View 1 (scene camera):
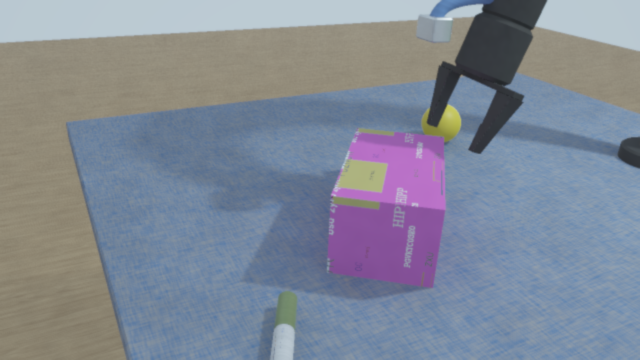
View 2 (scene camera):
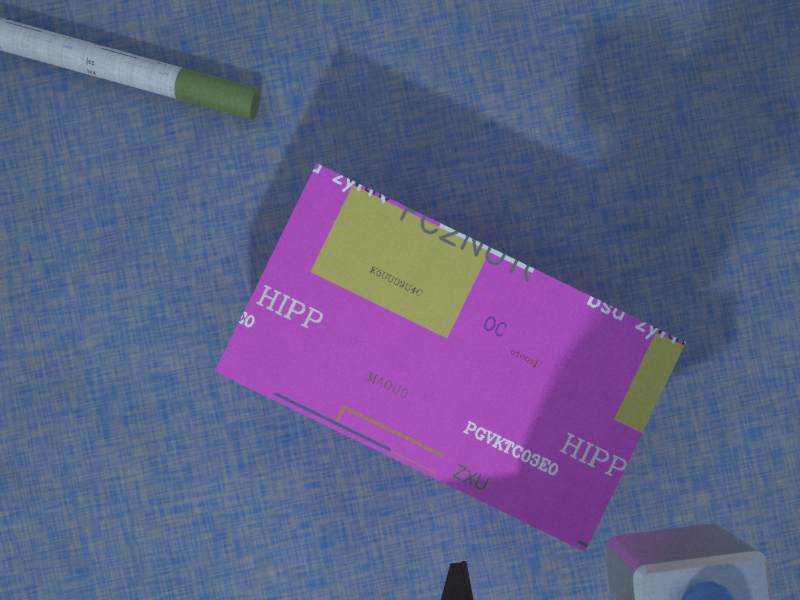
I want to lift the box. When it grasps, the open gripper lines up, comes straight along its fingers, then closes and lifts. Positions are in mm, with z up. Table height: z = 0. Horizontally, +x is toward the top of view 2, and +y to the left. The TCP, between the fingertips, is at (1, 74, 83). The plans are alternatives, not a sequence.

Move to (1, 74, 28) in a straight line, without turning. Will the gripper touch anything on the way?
No.

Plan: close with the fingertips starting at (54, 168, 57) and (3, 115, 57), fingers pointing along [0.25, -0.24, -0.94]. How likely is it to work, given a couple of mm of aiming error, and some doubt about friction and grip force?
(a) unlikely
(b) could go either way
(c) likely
a
